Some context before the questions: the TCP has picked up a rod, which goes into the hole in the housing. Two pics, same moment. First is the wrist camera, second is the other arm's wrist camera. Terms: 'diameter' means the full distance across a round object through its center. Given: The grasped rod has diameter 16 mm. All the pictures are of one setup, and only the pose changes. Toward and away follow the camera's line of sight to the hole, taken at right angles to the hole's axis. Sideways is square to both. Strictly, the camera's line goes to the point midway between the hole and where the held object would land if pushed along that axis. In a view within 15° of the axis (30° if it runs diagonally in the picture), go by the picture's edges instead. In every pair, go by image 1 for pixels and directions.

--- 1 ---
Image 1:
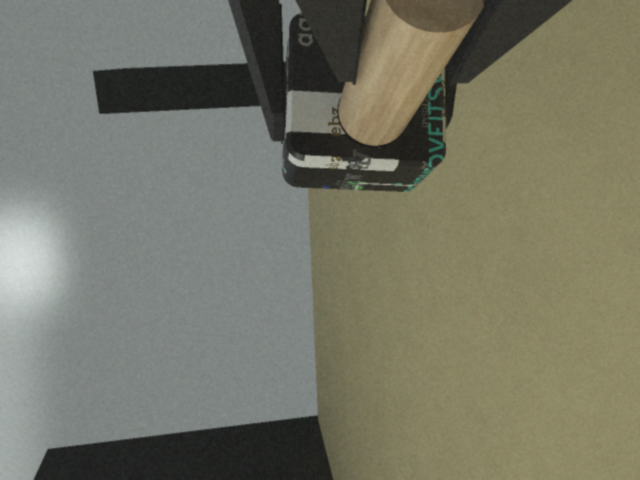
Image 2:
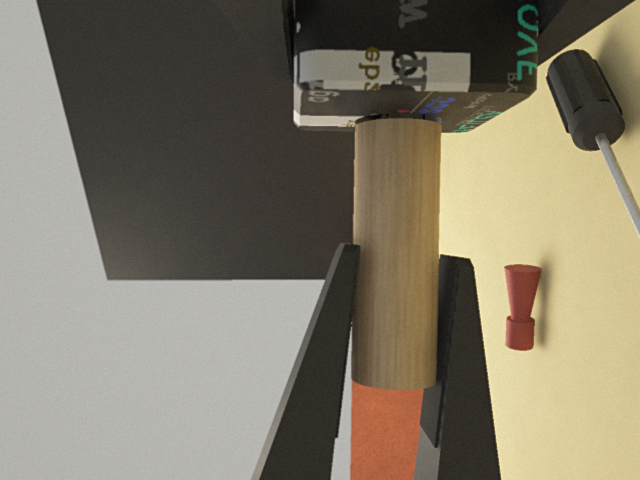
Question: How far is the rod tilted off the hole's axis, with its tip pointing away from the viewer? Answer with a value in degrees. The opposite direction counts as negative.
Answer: 0
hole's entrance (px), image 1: [372, 113]
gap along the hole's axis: 1 mm

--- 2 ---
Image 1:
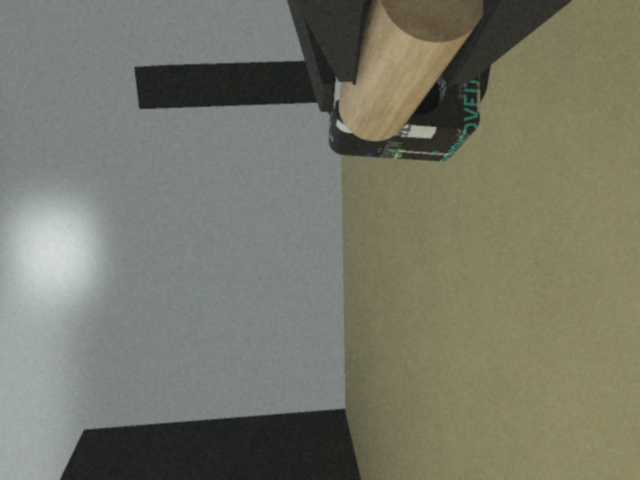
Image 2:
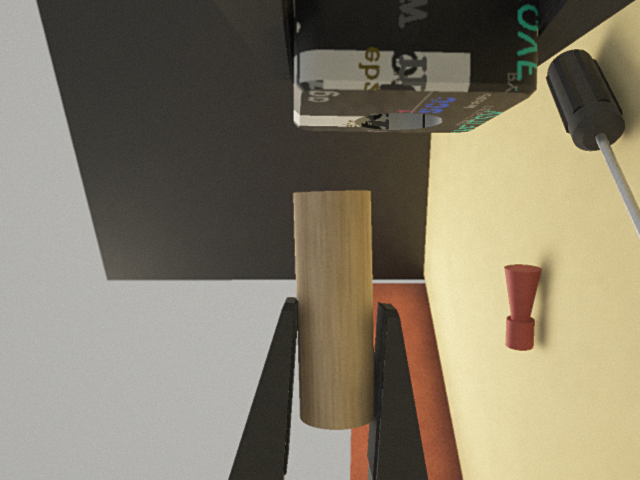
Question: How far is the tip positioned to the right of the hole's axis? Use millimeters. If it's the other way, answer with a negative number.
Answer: -7
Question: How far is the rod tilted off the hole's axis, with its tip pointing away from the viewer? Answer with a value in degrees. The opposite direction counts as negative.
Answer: 1
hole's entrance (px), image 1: [413, 84]
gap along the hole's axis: 12 mm

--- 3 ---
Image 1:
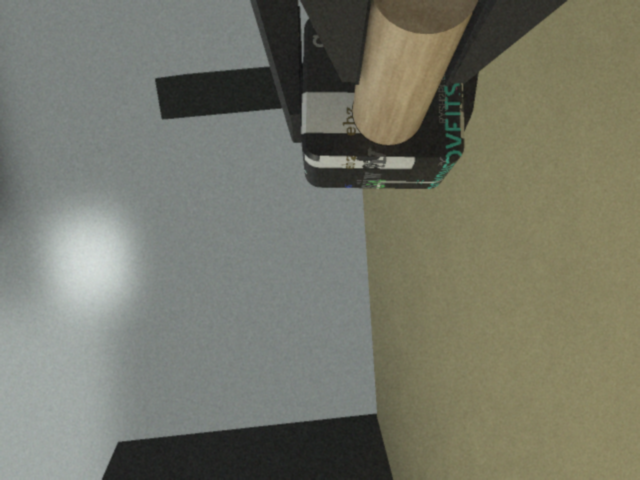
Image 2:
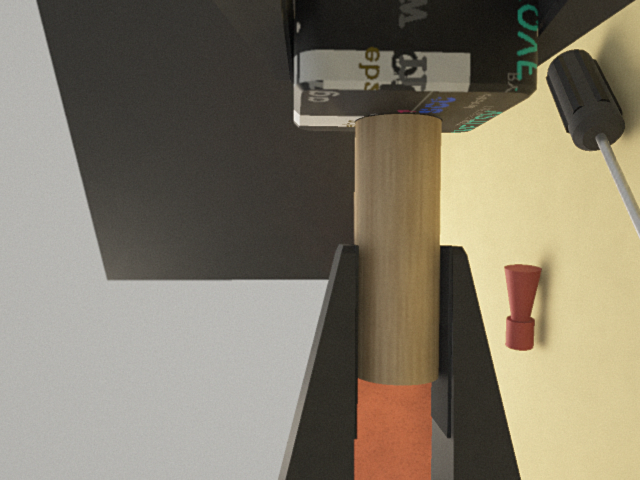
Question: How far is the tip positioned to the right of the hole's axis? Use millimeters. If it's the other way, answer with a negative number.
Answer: 0
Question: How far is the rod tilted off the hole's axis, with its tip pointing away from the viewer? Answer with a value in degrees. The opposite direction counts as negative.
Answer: 0
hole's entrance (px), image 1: [387, 111]
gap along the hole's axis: 0 mm

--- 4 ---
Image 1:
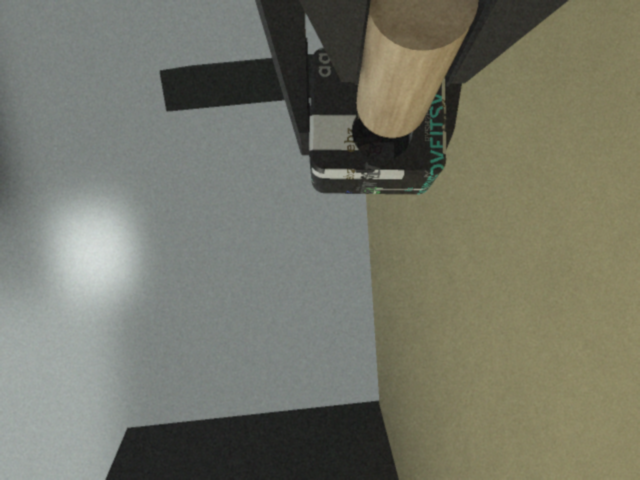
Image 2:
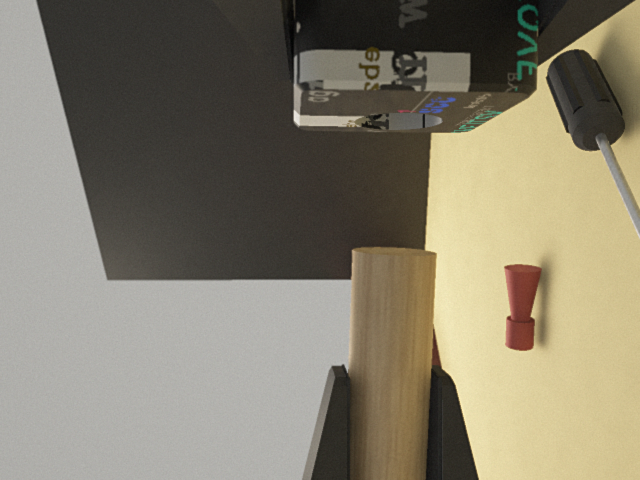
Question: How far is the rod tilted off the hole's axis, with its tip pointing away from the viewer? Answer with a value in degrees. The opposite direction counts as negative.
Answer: 4
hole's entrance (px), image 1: [381, 131]
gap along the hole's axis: 24 mm
